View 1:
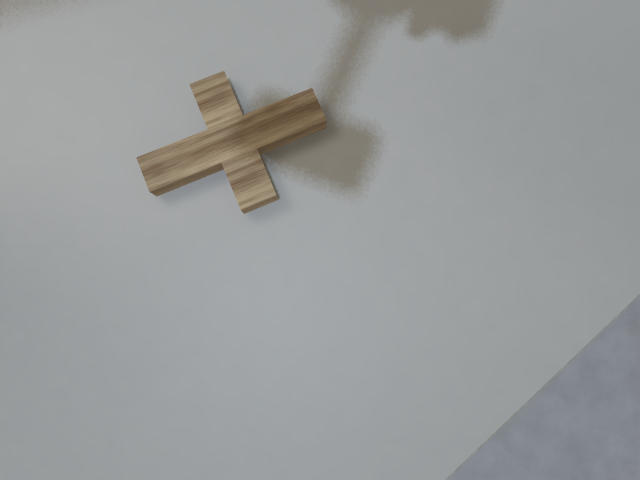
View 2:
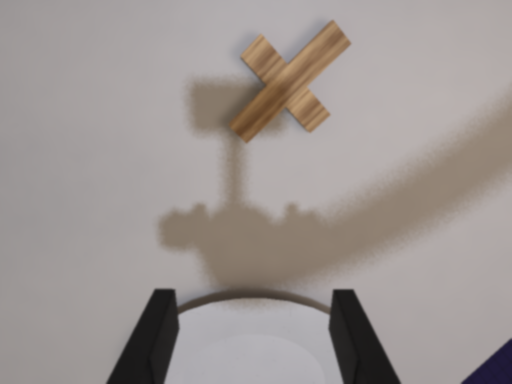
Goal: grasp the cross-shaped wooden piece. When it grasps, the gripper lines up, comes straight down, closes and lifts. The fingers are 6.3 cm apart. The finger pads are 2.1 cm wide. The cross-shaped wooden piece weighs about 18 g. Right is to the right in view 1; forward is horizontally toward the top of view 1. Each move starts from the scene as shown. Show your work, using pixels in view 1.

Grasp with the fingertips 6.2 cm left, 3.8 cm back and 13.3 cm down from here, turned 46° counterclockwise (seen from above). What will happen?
Open fingertips: (156, 117) and (265, 70)
Their height above the table: 0.3 cm
Way in: clear.
The fingers overlap it by 0.7 cm from their tips.
Width at the pads: 1.9 cm
Once gripped, the pads press on it head-on.
Weight: about 18 g
Center of mass: (234, 142), 3.0 cm horizontally from the middle of where it's gripped
The pads can hold that.
Answer: It's held firmly, and lifts cleanly.

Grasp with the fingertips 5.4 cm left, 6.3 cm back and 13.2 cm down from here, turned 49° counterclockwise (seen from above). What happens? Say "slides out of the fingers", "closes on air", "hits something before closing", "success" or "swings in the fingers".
Open fingertips: (170, 164) and (278, 109)
Their height above the table: 0.4 cm
Way in: a finger hits the cross-shaped wooden piece at (175, 179).
Answer: hits something before closing

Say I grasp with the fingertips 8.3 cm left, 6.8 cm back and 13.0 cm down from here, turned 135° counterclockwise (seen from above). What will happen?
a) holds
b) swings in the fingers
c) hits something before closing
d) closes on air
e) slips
Open fingertips: (146, 92) and (190, 199)
Their height above the table: 0.6 cm
Way in: clear.
The fingers overlap it by 0.4 cm from their tips.
Width at the pads: 2.1 cm
Once gripped, the pads press on it head-on.
Weight: about 18 g
Center of mass: (234, 142), 3.2 cm horizontally from the middle of where it's gripped
The pads can hold that.
Answer: a
